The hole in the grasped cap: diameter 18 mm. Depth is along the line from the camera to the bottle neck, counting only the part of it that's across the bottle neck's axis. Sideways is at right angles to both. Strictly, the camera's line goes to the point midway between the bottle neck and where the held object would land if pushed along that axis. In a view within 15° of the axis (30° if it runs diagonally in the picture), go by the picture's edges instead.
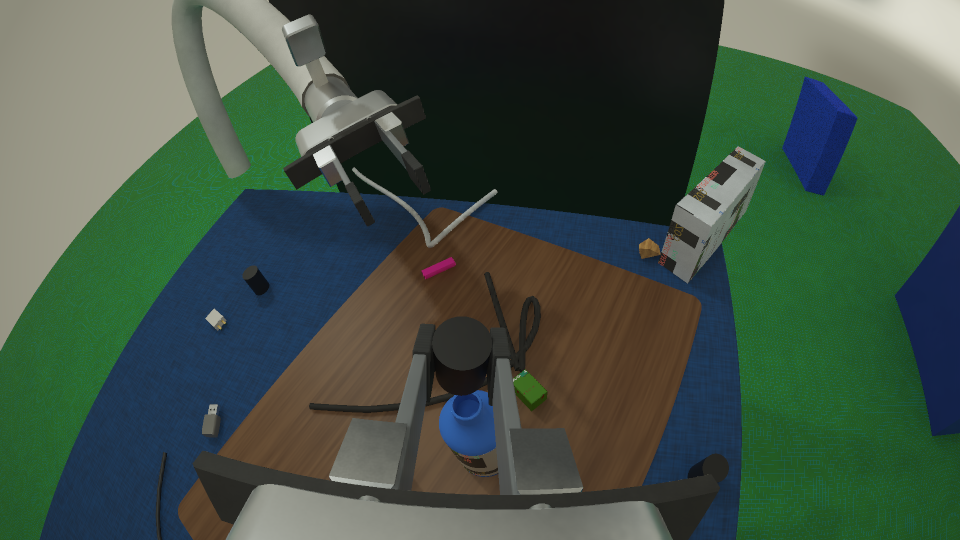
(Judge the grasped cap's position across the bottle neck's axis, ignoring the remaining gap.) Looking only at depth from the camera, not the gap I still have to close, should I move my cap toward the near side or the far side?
Toward the far side.

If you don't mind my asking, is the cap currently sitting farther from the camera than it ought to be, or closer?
closer

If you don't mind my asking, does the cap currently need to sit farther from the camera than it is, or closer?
farther

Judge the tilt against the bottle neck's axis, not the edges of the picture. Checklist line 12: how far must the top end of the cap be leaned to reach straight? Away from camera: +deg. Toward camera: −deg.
8°

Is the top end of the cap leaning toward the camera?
Yes

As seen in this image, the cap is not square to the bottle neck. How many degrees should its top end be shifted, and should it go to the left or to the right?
8 degrees, to the left

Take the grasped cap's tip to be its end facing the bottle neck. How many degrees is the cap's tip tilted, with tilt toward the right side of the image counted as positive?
-8°

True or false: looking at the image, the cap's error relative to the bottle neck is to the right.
True
